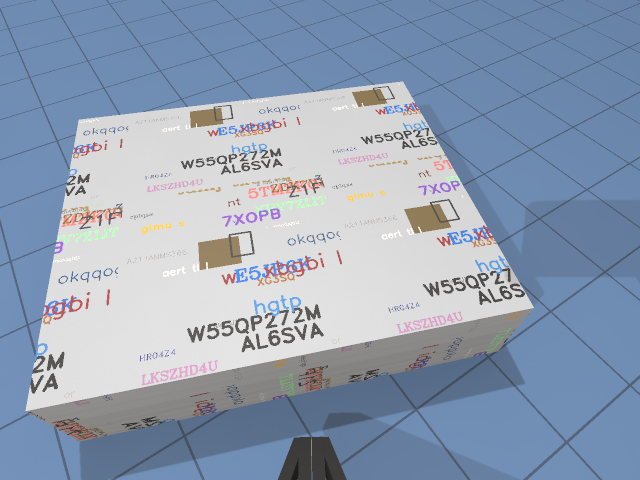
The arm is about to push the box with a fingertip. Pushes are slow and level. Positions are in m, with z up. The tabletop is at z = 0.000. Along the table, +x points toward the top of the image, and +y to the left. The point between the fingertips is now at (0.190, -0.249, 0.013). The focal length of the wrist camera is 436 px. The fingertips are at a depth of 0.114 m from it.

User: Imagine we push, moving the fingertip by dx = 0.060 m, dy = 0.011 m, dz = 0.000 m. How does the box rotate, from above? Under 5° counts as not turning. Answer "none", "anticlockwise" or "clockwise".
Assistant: none
